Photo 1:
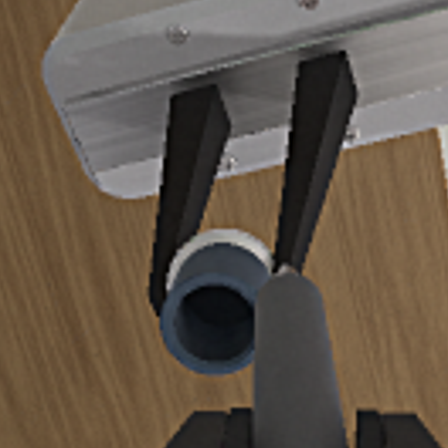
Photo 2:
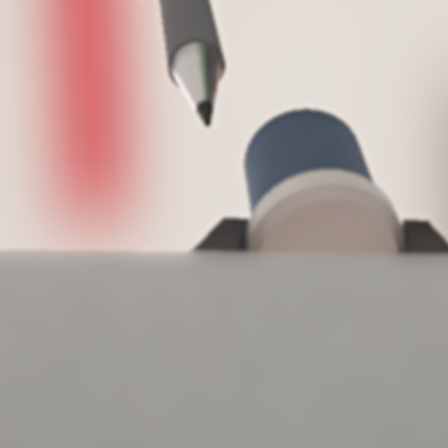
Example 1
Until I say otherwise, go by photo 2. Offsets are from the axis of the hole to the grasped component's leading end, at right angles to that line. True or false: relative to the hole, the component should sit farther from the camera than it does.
True
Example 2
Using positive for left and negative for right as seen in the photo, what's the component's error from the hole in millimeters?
+13.2 mm
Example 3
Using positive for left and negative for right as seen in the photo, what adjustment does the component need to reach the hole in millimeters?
-13.2 mm
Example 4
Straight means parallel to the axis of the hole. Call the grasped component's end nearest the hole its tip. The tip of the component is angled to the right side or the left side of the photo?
It is angled to the right side.
